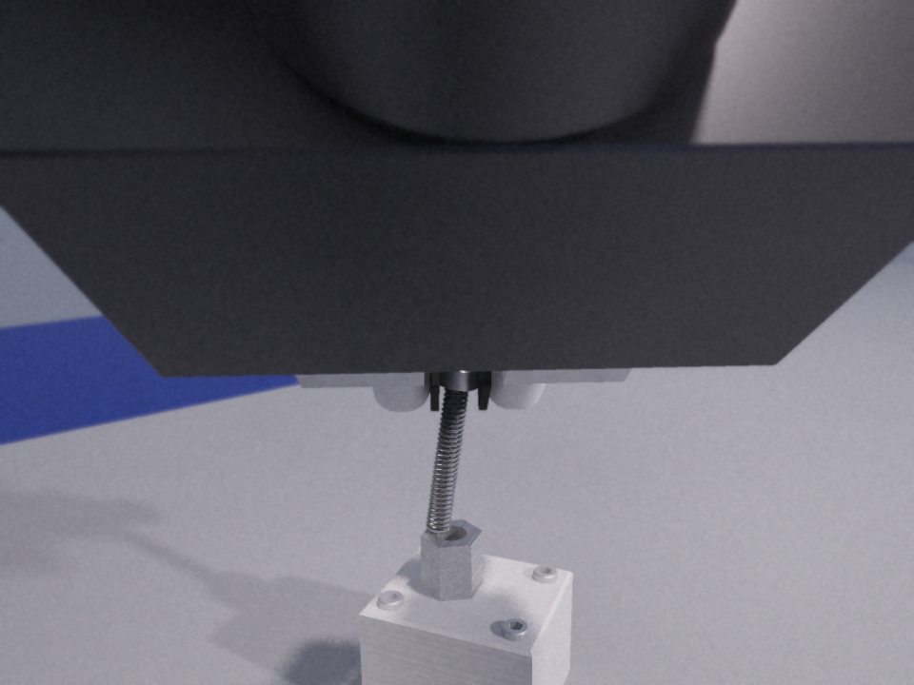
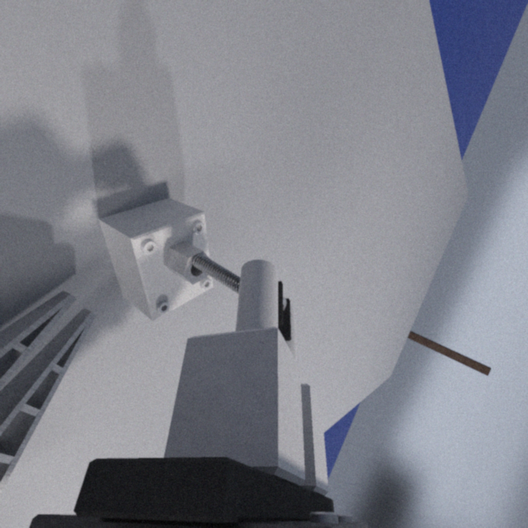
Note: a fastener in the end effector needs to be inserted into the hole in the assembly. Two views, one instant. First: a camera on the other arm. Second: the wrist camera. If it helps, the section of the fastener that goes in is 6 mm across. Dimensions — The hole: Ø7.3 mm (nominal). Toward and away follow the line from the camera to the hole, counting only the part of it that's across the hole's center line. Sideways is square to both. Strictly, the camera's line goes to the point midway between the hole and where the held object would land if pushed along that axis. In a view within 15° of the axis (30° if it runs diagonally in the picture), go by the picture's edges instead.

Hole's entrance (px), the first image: [451, 533]
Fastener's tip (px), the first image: [437, 527]
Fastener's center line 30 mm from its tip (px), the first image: [453, 410]
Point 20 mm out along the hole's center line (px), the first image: [450, 454]
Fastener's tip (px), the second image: [198, 260]
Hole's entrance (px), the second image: [198, 268]
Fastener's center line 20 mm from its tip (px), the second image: [234, 282]
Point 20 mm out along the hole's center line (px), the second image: [231, 286]
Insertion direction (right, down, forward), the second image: [-0.74, -0.34, 0.58]
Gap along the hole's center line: 0.5 mm
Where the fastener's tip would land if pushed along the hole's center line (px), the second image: [197, 259]
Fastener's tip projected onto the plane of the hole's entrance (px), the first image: [437, 529]
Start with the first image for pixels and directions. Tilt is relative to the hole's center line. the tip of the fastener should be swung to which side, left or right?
right
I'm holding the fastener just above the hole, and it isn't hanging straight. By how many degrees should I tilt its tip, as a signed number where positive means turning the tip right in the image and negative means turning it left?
8°
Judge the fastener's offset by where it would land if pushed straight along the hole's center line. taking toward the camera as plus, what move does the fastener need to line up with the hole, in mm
+1.8 mm
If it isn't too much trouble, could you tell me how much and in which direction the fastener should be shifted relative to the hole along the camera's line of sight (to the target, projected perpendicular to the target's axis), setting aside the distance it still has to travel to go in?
1.8 mm toward the camera
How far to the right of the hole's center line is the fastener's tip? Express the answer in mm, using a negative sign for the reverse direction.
-3.4
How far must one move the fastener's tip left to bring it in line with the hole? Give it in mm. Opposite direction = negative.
-3.4
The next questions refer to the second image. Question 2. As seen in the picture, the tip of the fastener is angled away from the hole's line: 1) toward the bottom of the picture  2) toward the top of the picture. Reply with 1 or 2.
2
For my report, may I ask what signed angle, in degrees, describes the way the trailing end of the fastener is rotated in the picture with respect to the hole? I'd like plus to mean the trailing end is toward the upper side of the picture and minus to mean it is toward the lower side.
-2°
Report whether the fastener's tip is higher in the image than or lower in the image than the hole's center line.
Higher
